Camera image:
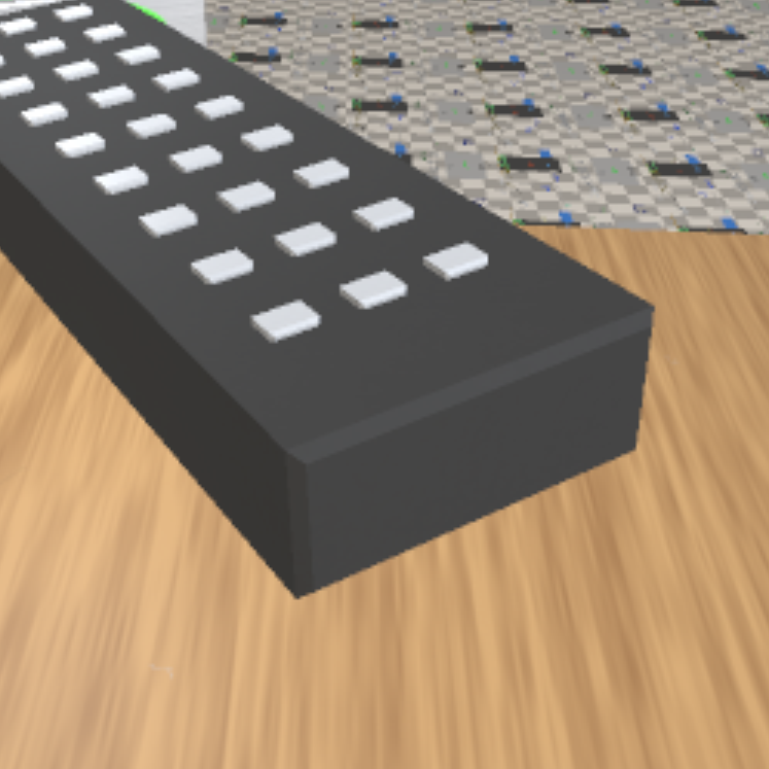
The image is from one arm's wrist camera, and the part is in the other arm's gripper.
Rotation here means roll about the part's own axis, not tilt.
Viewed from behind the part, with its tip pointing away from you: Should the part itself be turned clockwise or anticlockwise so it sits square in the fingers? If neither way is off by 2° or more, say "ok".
Anticlockwise

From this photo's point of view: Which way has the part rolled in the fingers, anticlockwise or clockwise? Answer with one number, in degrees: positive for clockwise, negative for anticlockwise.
-4.7
